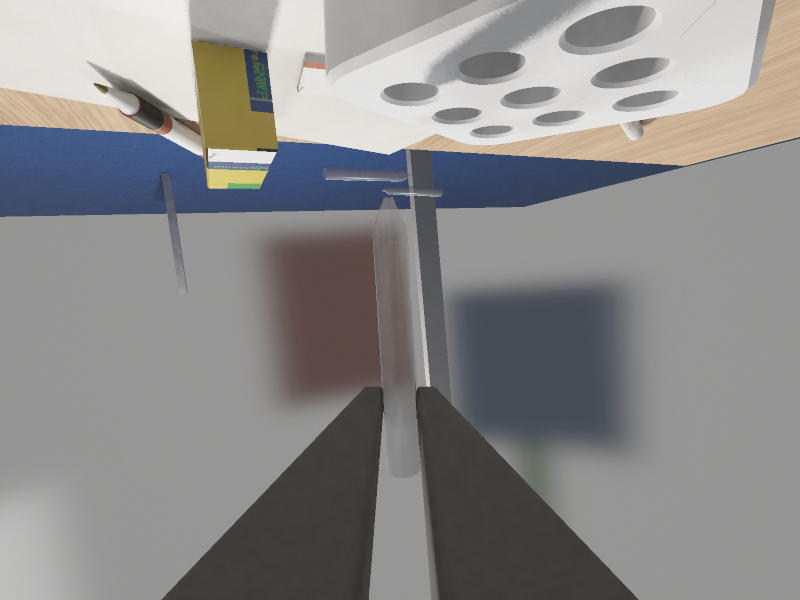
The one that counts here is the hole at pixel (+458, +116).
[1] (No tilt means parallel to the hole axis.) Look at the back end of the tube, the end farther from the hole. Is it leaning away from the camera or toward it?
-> Toward it
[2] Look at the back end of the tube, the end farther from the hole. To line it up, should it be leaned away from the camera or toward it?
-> Away
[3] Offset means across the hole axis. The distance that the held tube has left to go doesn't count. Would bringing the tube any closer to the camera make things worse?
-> Yes
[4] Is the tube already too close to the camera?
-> Yes
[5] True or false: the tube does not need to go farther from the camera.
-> False
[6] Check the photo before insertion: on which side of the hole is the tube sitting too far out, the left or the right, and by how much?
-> The left, 17 mm
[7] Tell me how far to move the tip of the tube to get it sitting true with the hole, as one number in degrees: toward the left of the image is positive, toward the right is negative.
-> -4°
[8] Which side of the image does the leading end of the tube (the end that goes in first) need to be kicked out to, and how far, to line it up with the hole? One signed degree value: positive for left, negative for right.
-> -4°
